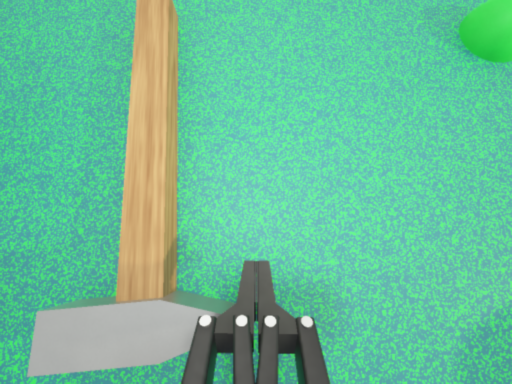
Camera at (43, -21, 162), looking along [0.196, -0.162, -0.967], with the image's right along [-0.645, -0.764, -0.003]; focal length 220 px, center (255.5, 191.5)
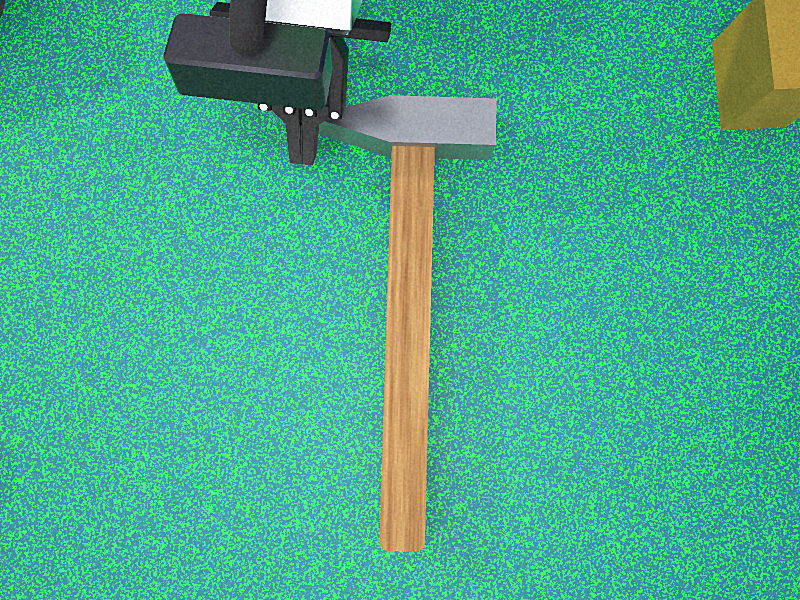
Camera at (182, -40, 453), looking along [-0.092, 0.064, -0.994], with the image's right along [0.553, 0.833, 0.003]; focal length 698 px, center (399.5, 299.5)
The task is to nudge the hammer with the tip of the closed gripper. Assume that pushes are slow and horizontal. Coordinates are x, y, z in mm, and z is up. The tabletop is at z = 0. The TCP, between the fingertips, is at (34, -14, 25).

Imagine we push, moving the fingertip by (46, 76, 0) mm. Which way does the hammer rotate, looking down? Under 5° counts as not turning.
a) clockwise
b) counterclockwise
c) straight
c

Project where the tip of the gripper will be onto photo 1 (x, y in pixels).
(102, 295)

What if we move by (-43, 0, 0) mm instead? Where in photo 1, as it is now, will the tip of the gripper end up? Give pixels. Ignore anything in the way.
(307, 333)

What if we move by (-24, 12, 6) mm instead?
(268, 322)

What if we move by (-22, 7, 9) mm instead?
(272, 313)

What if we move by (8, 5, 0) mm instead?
(241, 264)

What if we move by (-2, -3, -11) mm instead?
(262, 267)

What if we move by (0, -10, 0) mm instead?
(269, 258)
